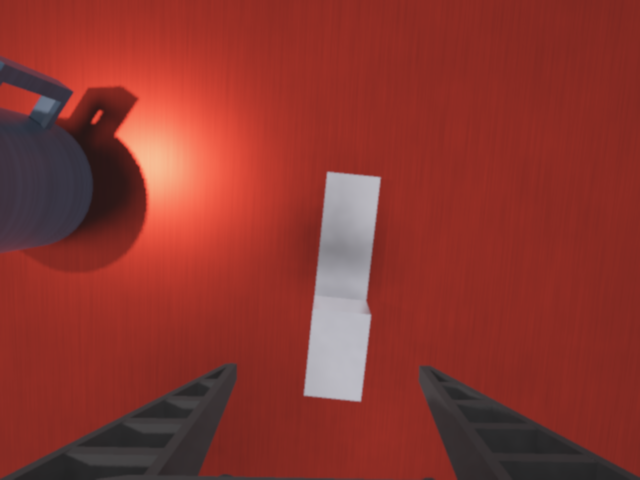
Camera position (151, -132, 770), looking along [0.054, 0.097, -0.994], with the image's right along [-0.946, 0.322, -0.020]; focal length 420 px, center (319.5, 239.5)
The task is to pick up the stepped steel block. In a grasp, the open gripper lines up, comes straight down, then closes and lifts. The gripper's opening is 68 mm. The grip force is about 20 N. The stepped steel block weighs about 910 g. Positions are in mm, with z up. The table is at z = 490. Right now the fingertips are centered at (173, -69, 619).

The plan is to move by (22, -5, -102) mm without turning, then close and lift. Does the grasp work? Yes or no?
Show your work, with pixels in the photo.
Open fingertips: (236, 305) and (346, 306)
Their height above the table: 27 mm
Way in: a finger hits the stepped steel block at (348, 312).
Answer: No

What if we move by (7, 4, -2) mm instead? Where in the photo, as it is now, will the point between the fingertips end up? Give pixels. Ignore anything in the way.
(314, 386)

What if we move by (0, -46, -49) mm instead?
(297, 242)
